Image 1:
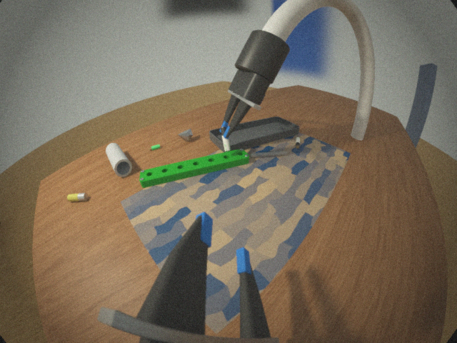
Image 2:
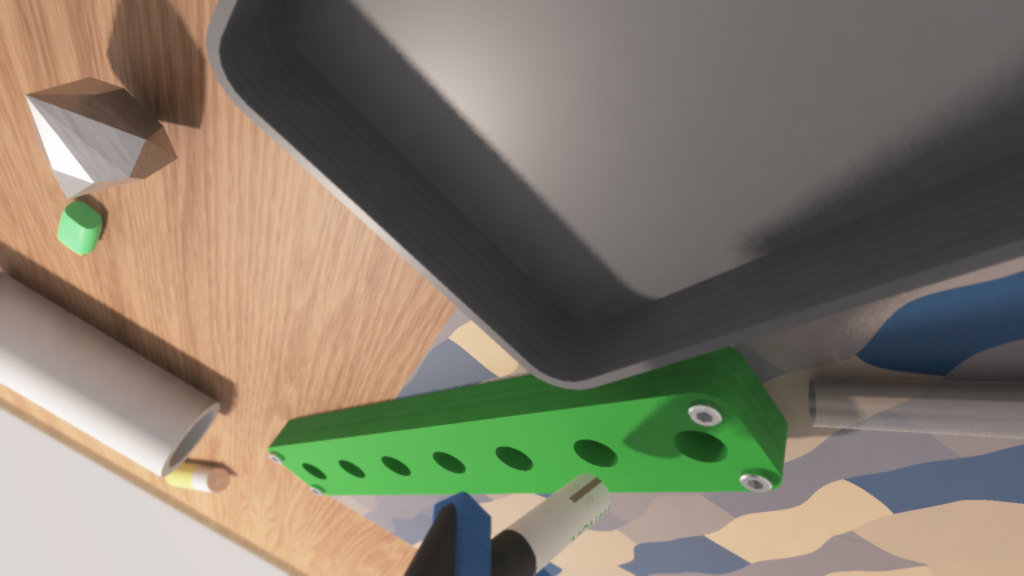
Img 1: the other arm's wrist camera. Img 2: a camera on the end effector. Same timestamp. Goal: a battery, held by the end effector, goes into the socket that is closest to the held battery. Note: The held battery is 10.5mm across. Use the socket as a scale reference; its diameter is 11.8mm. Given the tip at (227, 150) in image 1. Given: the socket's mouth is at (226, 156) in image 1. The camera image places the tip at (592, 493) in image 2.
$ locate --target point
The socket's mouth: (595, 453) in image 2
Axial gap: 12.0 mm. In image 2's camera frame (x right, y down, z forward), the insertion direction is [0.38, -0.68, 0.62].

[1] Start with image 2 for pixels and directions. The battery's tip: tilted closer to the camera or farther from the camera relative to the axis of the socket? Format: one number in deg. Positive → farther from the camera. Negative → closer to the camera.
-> +26

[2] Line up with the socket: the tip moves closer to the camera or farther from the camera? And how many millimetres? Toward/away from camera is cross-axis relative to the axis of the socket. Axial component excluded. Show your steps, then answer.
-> Image 2: tip at (592, 493), socket at (595, 453)
Image 1: tip at (227, 150), socket at (226, 156)
Let g be the gap along the axis, d the offset away from image 2's camera, and s the offset to the right in image 2
s ≈ 2.3 mm
In image 2 it looks 9.1 mm out along the axis: 0.87 g + 0.49 d = 9.1
In image 1 it looks 11.1 mm out along the axis: 0.85 g - 0.48 d - 0.22 s = 11.1
Solving: g = 12.1 mm, d = -2.8 mm
So: Farther, 2.8 mm

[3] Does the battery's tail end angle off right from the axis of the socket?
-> No
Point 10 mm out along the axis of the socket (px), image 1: (226, 152)
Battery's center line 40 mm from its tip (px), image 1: (223, 129)
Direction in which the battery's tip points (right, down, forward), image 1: [0.19, 0.98, 0.07]
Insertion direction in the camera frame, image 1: [0.03, 0.81, 0.59]
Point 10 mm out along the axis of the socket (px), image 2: (583, 487)
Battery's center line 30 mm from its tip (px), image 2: (512, 556)
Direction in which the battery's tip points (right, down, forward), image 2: [0.64, -0.18, 0.75]
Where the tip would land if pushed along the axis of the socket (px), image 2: (606, 451)
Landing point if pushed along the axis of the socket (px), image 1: (227, 156)

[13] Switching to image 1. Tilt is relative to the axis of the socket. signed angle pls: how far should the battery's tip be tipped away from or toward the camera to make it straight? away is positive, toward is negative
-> +32°

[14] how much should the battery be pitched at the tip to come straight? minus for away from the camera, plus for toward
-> -32°

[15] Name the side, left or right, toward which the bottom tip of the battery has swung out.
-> right

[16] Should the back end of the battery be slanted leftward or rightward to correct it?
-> It should be slanted rightward.
